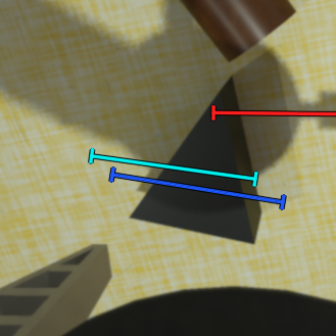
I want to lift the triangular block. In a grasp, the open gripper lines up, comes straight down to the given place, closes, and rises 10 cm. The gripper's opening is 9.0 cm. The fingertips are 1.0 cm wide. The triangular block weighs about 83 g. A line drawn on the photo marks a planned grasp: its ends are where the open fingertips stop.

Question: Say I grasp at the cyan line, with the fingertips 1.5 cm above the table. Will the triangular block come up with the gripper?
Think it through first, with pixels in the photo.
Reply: Open fingertips: (91, 156) and (255, 178)
Way in: clear.
The fingers overlap it by 1.9 cm from their tips.
Width at the pads: 5.2 cm
Once gripped, the pads press on it about 25° from head-on.
Weight: about 83 g
Center of mass: (208, 173), 0.1 cm horizontally from the middle of where it's gripped
The pads can hold that.
Answer: Yes.
